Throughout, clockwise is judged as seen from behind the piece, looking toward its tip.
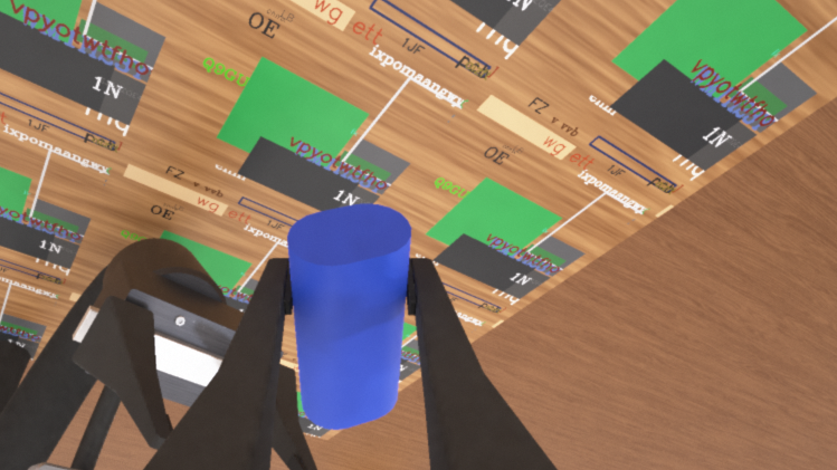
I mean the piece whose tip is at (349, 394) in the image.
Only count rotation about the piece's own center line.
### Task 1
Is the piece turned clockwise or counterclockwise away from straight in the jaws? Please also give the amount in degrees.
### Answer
Counterclockwise, 20°
